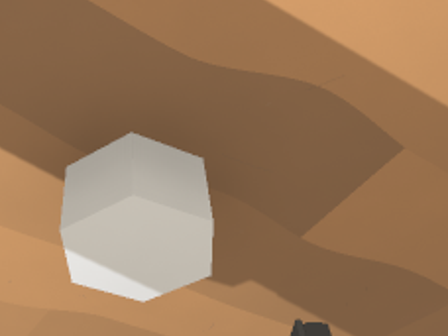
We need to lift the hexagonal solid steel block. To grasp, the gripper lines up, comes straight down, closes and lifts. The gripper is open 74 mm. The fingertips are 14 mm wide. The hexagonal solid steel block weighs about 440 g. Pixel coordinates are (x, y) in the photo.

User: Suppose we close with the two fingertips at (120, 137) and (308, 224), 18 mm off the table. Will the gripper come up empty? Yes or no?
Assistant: Yes
